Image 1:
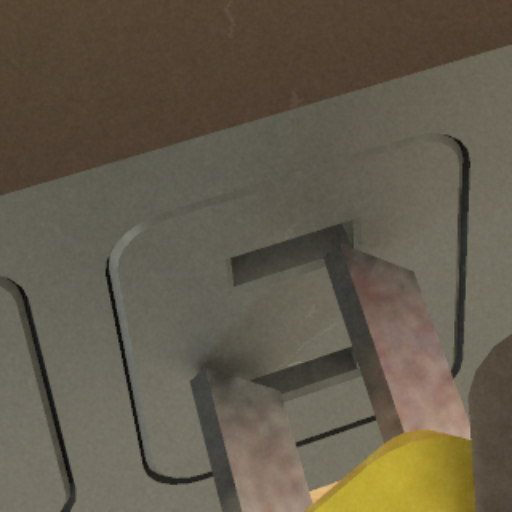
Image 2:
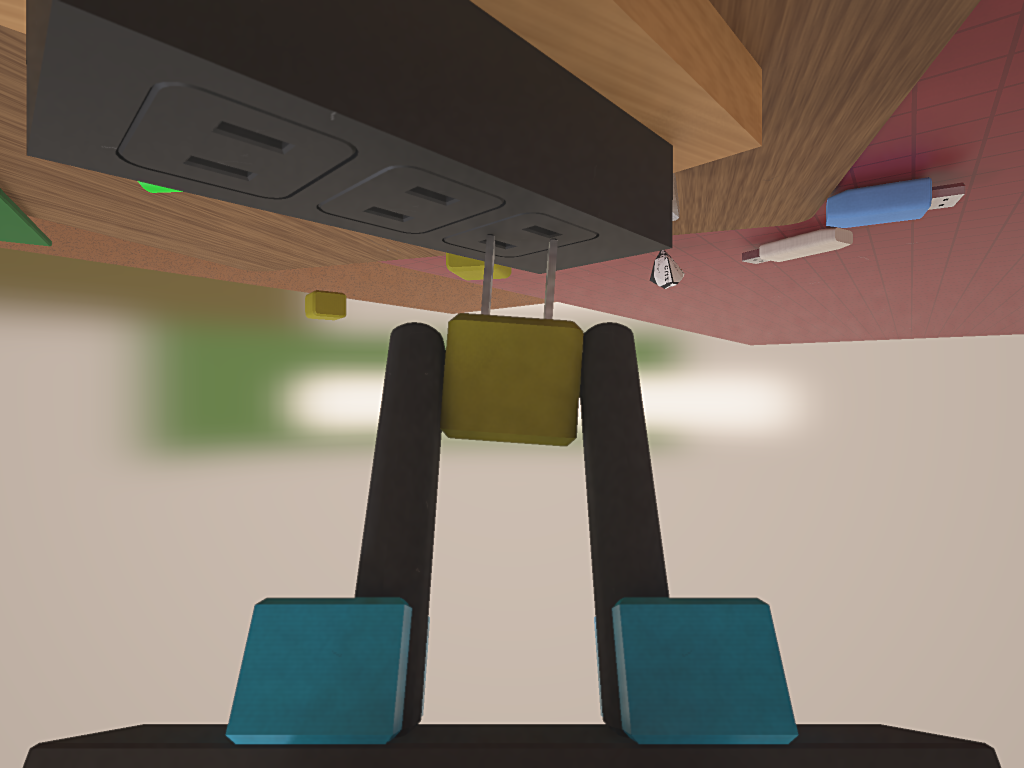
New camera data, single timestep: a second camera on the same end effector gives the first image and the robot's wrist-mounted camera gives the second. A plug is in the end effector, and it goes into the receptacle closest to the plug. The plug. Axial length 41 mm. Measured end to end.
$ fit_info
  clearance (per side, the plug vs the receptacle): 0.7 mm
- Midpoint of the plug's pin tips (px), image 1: [299, 322]
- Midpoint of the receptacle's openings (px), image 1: [300, 320]
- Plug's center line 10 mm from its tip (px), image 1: [341, 457]
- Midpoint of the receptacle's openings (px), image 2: [519, 238]
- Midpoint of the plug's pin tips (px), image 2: [522, 241]
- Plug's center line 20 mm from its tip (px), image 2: [515, 337]
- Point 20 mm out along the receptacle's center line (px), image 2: [519, 334]
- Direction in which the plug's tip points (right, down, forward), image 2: [0.07, -1.00, 0.07]
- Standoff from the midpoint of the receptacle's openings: 0.8 mm
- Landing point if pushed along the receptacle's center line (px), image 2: [522, 237]
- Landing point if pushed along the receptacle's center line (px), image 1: [294, 311]
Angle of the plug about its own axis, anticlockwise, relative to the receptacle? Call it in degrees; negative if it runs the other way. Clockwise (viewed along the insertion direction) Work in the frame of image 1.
-44
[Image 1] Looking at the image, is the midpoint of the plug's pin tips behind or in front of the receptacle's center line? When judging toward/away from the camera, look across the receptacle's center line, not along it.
In front
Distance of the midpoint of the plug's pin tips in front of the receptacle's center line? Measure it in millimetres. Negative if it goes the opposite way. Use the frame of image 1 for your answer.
+1.1
